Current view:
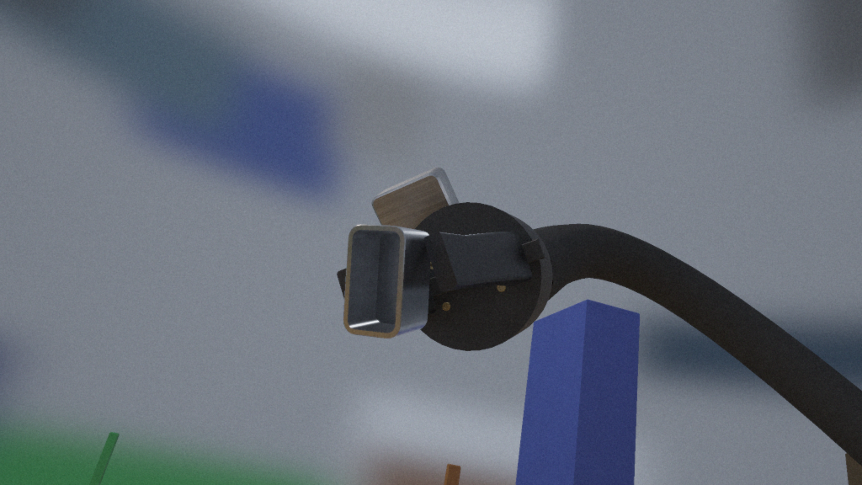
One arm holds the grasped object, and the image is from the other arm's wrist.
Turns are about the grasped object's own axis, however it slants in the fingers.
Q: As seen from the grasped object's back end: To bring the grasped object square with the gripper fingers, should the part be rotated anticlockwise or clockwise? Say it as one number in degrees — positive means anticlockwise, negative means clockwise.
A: -23
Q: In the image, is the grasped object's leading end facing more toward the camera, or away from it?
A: toward
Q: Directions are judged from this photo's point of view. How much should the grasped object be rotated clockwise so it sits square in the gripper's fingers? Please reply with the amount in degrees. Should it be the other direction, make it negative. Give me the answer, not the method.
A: -23
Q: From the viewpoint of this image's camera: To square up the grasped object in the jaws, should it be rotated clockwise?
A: no
